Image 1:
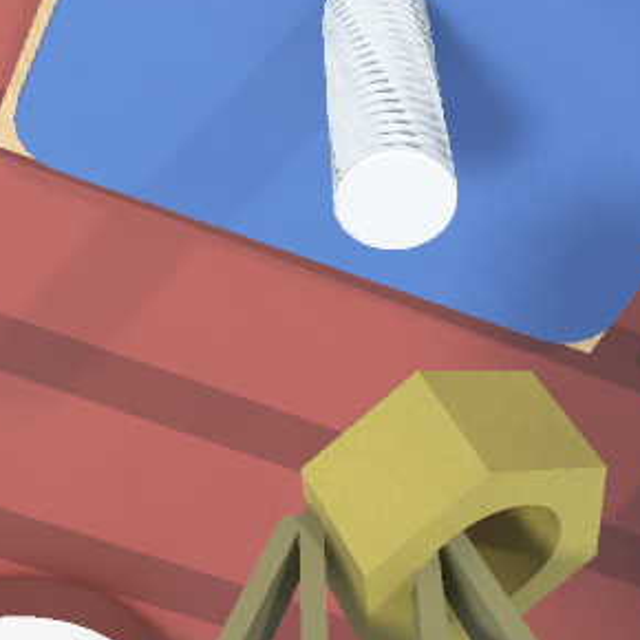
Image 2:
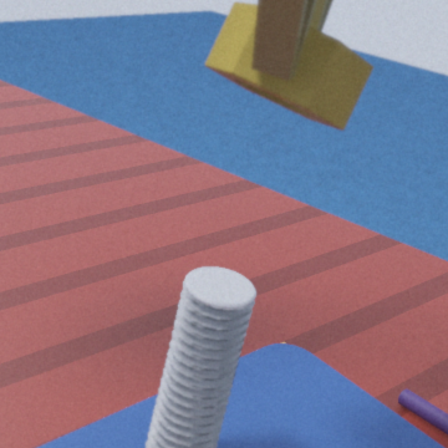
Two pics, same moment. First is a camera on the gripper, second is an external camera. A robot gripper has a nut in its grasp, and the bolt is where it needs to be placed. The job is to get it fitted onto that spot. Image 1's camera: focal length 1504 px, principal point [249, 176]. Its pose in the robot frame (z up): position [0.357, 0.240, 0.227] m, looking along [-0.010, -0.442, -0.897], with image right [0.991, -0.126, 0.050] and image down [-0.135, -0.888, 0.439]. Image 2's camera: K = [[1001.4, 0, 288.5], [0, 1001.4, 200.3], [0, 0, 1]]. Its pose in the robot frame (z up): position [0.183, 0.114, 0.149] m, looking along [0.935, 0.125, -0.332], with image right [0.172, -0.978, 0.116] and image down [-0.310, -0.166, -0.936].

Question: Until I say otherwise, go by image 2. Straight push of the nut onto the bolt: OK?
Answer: Not yet. Swing the nut's tail end 11° to the left and 23° nearer to the camera, pivoting on its leading end. Move the nut 1.1 mm to the left and 0.9 mm further from the camera. Then push it straight on.
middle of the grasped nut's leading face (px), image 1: [418, 461]
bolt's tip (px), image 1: [396, 203]
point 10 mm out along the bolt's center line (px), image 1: [401, 251]
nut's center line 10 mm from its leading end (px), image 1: [467, 536]
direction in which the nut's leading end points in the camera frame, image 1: [-0.41, -0.59, 0.69]
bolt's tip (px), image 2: [221, 284]
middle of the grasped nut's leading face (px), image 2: [273, 98]
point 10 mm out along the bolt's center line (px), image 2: [231, 244]
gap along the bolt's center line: 43.3 mm
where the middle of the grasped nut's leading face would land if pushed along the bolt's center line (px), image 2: [225, 288]
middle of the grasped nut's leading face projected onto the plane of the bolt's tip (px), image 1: [390, 211]
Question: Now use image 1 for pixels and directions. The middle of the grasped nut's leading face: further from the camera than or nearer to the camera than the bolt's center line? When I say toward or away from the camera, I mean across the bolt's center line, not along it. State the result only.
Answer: further
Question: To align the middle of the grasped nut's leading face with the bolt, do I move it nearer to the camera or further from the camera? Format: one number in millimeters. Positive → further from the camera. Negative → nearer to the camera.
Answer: -1.2
